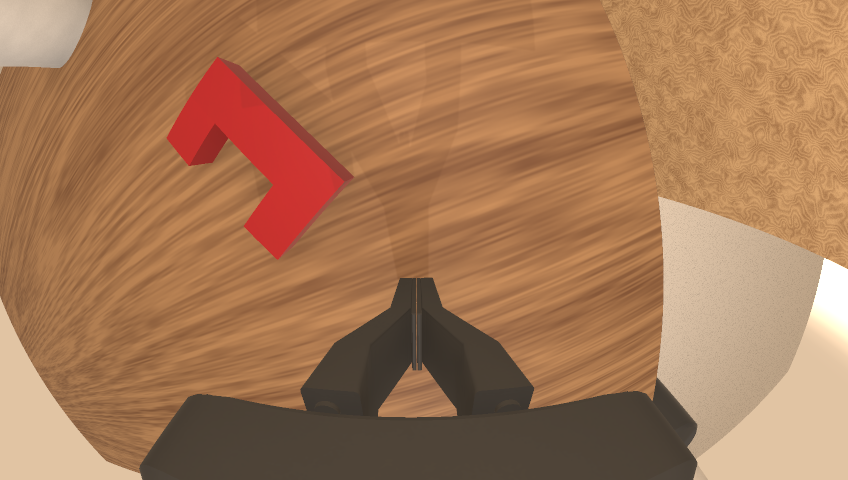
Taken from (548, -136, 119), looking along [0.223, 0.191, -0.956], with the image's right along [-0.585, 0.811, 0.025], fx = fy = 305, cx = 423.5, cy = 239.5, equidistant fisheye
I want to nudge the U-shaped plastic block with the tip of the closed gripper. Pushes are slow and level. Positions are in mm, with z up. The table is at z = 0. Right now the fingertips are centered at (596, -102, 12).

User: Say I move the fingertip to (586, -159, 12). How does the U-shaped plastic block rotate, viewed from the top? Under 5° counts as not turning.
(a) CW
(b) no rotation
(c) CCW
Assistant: b

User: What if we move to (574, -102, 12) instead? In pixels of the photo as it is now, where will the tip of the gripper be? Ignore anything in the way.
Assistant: (450, 261)
